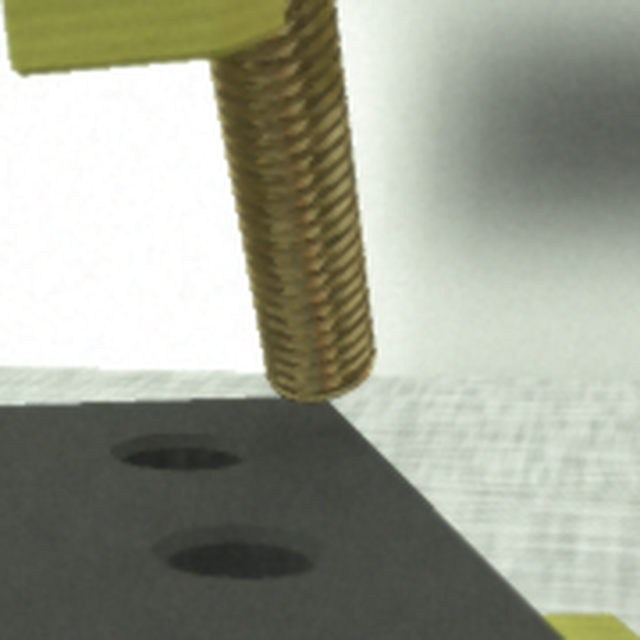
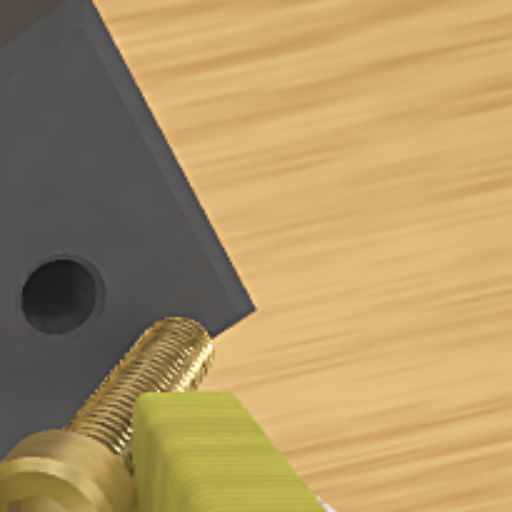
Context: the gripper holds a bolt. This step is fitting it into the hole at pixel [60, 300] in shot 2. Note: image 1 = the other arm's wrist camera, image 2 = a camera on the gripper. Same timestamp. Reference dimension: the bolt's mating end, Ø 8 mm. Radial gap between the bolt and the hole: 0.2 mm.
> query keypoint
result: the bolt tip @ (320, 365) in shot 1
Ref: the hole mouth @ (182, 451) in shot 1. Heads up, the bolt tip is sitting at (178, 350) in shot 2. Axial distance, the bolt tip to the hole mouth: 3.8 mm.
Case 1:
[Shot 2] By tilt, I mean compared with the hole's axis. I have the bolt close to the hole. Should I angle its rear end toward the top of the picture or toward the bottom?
Top
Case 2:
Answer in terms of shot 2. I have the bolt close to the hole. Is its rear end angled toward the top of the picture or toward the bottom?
Bottom
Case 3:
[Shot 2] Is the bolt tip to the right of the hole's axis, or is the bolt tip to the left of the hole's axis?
right
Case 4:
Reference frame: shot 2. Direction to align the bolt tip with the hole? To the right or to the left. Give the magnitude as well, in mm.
left, 12.2 mm
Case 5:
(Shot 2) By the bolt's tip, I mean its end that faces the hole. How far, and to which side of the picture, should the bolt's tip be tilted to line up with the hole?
33° to the left
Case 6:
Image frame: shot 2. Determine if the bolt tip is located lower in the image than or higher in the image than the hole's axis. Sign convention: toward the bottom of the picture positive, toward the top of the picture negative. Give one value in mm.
4.8
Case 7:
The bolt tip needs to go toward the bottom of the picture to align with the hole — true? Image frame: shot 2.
no
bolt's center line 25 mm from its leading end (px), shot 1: (273, 49)
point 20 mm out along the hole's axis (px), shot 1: (195, 132)
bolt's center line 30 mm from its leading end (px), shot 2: (85, 472)
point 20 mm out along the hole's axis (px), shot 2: (110, 371)
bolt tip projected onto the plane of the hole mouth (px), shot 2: (167, 337)
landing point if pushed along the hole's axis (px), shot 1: (316, 420)
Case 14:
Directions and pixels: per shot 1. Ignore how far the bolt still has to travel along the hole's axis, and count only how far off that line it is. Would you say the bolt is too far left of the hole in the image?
No
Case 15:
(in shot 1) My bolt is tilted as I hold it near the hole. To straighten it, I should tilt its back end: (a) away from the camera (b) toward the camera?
a
